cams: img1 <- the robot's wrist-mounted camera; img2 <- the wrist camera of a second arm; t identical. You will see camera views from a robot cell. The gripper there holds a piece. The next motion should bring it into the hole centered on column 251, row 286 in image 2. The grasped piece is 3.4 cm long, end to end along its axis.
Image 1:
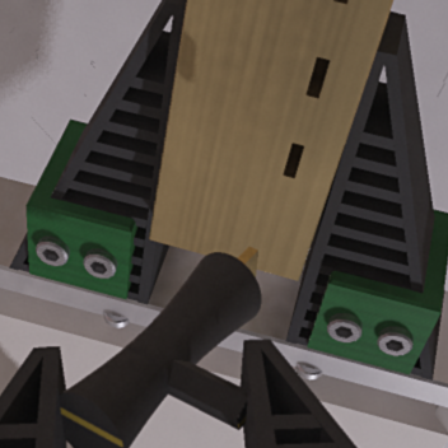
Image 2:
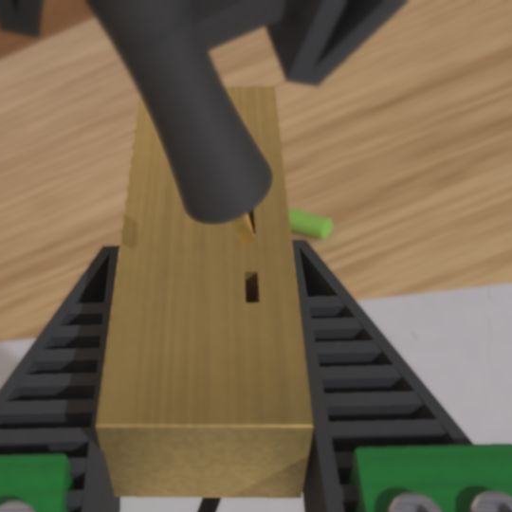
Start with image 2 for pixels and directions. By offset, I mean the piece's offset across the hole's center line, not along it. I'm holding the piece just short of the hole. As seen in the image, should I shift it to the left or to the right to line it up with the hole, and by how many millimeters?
To the right, 1 mm
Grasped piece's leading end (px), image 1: (252, 263)
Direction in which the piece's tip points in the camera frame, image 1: [0.57, -0.59, 0.56]
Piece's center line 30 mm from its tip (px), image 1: (109, 408)
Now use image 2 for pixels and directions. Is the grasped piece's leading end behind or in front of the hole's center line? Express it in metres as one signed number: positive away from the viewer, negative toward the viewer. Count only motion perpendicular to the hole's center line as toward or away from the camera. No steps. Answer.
-0.006
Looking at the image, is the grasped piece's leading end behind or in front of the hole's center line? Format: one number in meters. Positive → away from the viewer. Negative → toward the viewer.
-0.006
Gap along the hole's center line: 0.015 m
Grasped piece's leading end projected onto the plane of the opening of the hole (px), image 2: (242, 321)
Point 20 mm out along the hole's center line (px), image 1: (265, 259)
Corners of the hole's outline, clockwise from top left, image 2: (244, 271), (257, 271), (259, 302), (245, 302)
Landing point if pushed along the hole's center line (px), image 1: (274, 192)
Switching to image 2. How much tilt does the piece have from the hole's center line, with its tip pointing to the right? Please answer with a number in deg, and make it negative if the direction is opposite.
20
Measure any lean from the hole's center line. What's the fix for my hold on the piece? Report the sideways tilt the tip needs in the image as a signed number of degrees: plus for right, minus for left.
-20°
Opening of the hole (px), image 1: (293, 160)
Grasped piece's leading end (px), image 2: (245, 228)
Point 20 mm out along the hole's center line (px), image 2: (257, 154)
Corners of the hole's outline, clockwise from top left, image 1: (292, 142), (304, 145), (294, 178), (282, 175)
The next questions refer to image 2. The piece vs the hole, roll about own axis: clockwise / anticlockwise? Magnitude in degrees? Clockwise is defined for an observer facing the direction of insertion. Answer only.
Anticlockwise, 8 deg
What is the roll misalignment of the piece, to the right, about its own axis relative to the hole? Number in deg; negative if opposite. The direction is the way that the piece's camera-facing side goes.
8
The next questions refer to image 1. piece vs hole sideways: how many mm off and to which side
1 mm, left
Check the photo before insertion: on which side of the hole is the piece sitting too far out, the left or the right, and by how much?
The left, 1 mm
